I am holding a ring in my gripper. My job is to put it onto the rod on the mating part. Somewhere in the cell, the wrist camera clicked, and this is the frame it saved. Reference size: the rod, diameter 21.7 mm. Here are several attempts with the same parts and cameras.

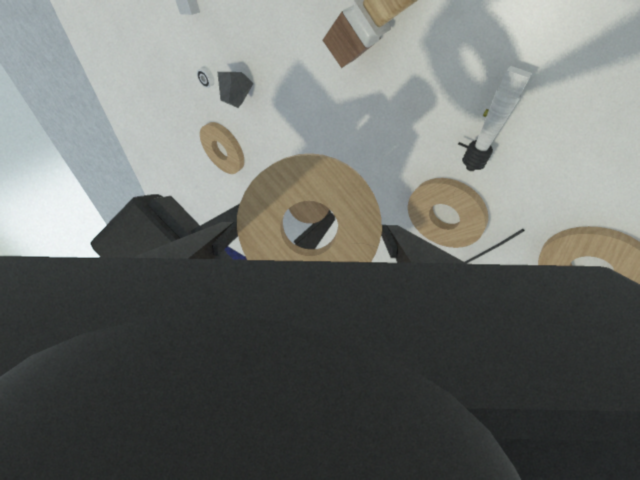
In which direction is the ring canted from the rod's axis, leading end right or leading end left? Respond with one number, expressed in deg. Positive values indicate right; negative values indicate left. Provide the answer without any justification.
-4.5

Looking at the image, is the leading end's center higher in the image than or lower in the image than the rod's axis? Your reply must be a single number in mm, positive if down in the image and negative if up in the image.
5
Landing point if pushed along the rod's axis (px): (318, 212)
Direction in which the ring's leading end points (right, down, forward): [0.01, -0.31, 0.95]

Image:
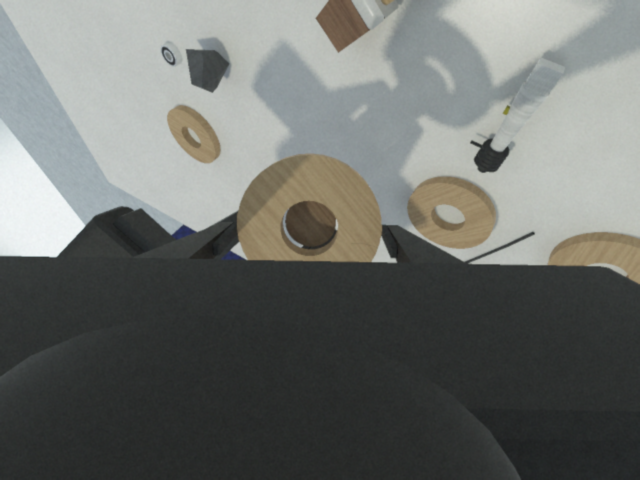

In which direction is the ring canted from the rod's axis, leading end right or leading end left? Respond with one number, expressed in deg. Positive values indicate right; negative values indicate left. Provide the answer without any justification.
0.3

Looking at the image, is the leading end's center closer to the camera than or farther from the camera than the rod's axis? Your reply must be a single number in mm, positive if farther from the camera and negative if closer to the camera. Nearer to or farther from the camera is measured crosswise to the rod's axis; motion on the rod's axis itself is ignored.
0
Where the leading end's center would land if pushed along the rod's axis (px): (310, 222)
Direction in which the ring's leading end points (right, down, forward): [0.01, -0.31, 0.95]

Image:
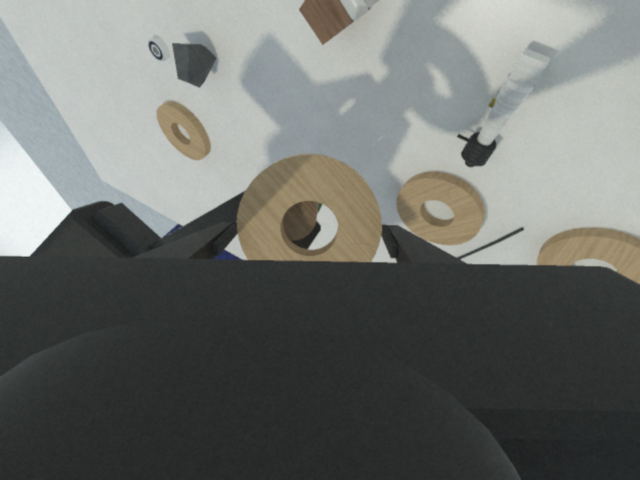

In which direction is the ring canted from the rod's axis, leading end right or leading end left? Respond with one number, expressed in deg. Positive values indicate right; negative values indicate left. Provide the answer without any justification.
0.0

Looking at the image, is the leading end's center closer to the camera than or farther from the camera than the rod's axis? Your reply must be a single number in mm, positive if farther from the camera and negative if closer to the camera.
0
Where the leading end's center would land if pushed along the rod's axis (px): (310, 223)
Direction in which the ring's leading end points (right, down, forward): [0.01, -0.31, 0.95]

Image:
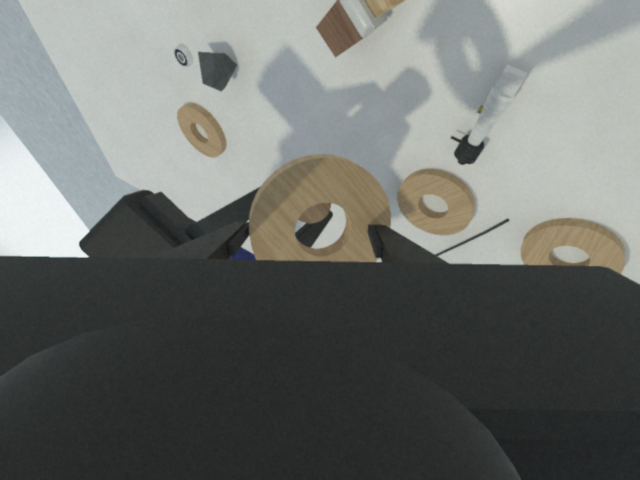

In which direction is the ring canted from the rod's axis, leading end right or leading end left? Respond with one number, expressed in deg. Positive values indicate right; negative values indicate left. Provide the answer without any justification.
-14.5

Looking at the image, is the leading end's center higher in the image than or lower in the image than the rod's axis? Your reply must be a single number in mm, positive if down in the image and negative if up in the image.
2
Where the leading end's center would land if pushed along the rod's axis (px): (321, 206)
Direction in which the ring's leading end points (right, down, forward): [-0.24, -0.39, 0.89]

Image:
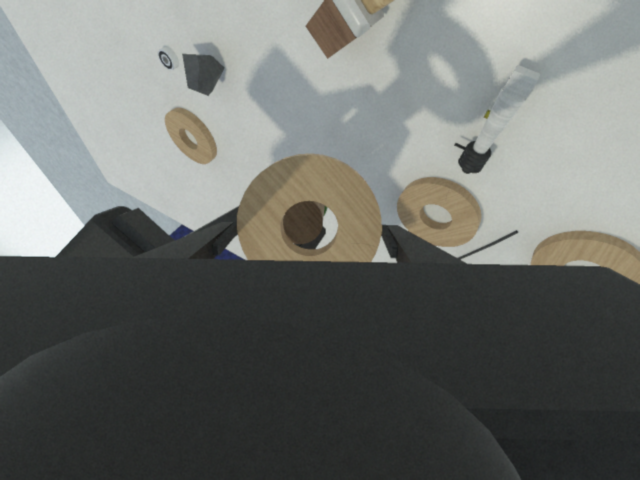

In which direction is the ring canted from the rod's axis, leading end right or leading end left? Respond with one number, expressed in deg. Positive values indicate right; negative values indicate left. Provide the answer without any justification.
0.0

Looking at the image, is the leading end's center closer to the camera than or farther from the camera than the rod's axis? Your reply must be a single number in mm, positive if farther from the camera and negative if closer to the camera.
-3
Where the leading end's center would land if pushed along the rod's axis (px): (311, 217)
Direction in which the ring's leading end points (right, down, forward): [0.01, -0.31, 0.95]
